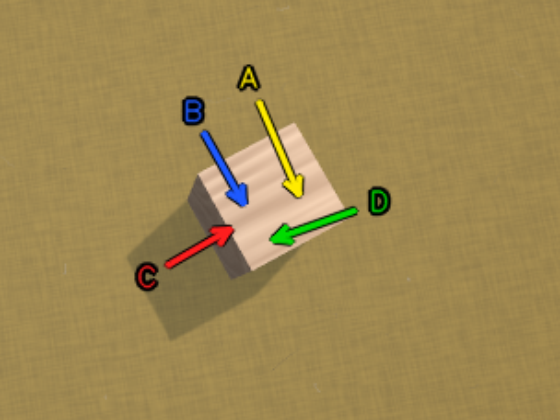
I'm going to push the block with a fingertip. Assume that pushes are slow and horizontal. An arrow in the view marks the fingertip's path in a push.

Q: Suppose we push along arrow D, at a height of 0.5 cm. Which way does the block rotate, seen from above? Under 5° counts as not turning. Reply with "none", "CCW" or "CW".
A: CW
